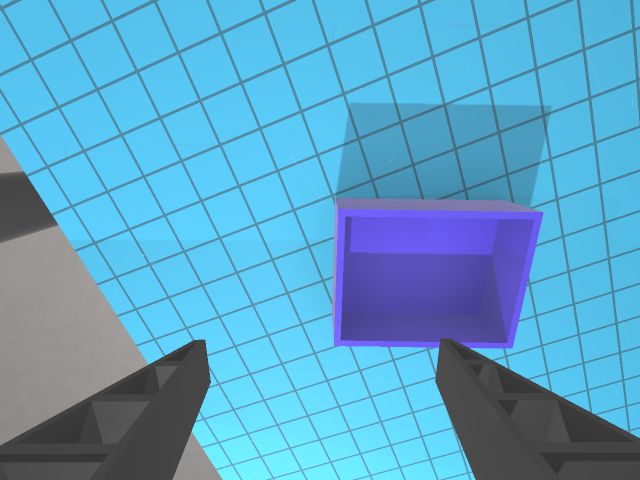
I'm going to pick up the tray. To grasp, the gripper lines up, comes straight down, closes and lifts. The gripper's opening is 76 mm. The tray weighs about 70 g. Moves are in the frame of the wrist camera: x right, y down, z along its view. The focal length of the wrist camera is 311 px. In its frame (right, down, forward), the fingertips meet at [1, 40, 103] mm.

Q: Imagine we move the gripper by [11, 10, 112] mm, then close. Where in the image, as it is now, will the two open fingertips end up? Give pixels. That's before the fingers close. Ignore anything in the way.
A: [281, 313] and [391, 312]

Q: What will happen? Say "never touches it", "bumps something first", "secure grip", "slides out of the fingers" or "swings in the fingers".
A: bumps something first

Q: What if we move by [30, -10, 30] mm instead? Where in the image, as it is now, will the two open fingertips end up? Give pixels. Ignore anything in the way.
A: [303, 312] and [481, 311]

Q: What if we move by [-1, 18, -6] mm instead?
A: [196, 426] and [441, 425]
